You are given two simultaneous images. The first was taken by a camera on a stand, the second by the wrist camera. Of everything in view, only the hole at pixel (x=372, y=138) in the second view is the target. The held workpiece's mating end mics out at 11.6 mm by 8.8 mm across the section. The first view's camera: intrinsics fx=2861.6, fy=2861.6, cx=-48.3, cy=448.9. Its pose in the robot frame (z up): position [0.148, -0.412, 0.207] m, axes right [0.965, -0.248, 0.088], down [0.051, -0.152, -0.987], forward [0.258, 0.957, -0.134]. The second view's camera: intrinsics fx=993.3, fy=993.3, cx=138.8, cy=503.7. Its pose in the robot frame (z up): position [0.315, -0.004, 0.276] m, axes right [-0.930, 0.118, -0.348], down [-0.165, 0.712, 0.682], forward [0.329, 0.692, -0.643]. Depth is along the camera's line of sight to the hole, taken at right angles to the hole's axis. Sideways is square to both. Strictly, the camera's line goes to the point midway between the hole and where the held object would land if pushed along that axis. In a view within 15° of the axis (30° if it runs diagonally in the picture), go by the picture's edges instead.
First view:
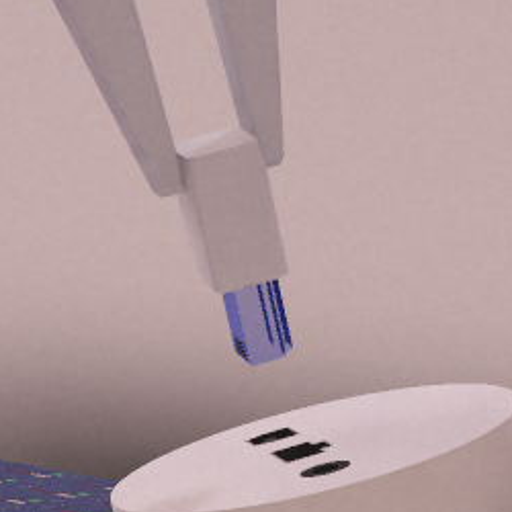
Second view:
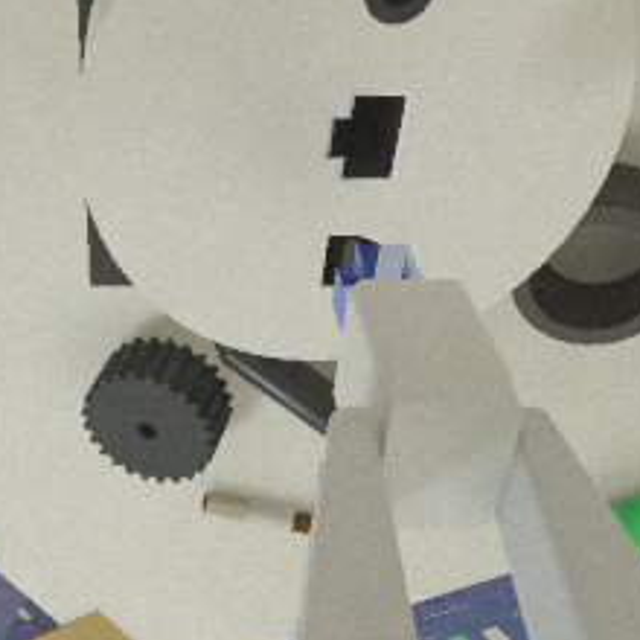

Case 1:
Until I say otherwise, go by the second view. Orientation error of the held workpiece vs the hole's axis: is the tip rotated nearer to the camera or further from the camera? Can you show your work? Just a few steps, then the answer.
Tip at (375, 283)
30 mm back along its center line: (423, 412)
If it were straight, that would be at (417, 436)
The difference has a component of 19.6 px nearer to the camera
At about 6.38 px/mm, that's 19.6 / 6.38 = 3.1 mm
Its back end leans asin(3.1 / 30) = 6° that way, so its tip points further from the camera
So: further

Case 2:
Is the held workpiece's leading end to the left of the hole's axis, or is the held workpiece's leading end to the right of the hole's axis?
left

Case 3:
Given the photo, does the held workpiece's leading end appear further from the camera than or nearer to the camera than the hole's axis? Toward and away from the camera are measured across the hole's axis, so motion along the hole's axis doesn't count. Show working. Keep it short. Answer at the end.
The second view: tip at (375, 283), hole at (372, 138)
The first view: tip at (260, 354), hole at (297, 452)
Let g be the gap along the axis, d the offset away from the second view's camera, and s the offset to the right in the second view
s ≈ -5.2 mm
In the second view it looks 17.4 mm out along the axis: 0.49 g + 0.87 d + 0.03 s = 17.4
In the first view it looks 18.7 mm out along the axis: 0.98 g + 0.17 d - 0.12 s = 18.7
Solving: g = 16.6 mm, d = 10.9 mm
So: further

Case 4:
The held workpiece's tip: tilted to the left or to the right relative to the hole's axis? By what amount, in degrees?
left, 3 degrees
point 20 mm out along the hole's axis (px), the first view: (270, 344)
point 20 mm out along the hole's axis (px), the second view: (399, 216)
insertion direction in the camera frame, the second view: [0.00, -0.73, 0.69]
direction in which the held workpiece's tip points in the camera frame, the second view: [0.00, -0.65, 0.76]
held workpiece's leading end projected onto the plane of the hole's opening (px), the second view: (356, 218)
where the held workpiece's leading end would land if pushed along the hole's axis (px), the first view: (282, 442)

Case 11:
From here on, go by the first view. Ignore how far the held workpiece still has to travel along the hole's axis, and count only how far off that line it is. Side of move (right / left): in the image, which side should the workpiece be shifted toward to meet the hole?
Right

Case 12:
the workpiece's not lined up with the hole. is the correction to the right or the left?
to the right
